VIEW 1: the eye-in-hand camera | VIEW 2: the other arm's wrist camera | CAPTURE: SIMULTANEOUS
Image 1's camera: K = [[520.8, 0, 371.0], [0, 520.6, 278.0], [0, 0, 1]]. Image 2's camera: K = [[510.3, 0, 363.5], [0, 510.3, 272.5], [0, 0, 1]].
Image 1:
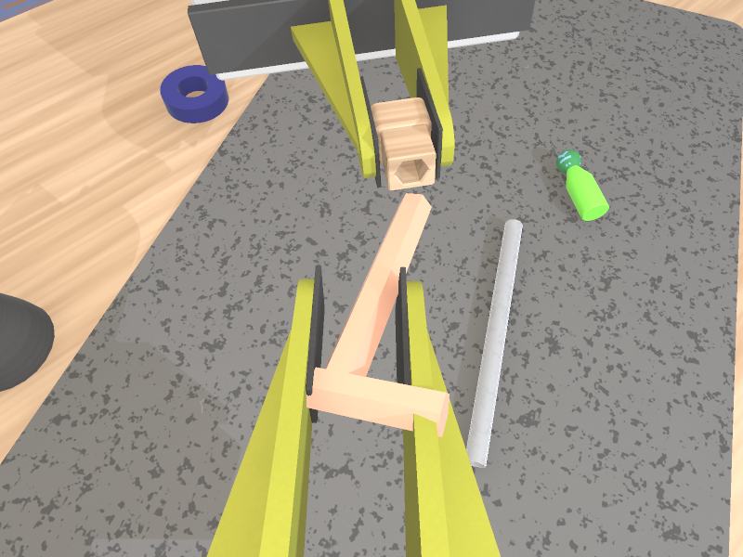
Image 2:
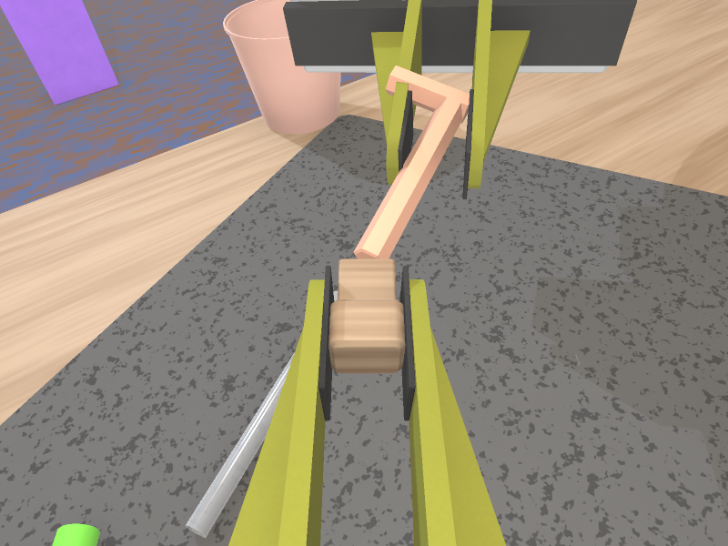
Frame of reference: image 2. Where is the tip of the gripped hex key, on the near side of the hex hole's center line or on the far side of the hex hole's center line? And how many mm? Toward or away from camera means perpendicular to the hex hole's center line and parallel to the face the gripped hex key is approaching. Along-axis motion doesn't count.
far side, 5 mm
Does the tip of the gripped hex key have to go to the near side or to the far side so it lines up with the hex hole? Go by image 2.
near side
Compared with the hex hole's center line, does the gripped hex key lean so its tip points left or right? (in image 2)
left
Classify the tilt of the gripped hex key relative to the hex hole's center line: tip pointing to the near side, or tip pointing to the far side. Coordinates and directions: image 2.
far side
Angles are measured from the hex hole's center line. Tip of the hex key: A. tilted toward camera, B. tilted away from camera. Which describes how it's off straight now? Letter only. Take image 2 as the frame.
B
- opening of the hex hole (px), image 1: (411, 172)
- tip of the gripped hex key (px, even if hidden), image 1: (415, 204)
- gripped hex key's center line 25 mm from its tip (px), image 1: (389, 266)
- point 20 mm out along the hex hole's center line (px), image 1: (427, 226)
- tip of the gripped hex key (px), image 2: (368, 260)
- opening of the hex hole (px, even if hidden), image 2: (366, 272)
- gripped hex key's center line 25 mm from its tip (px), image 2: (406, 191)
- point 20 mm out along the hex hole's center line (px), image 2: (366, 212)
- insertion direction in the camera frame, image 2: [0.00, 0.81, -0.59]
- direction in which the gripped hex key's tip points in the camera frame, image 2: [-0.44, 0.80, -0.41]
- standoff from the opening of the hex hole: 7 mm
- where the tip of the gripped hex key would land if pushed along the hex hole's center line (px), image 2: (368, 283)
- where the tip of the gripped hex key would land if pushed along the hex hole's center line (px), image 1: (410, 185)
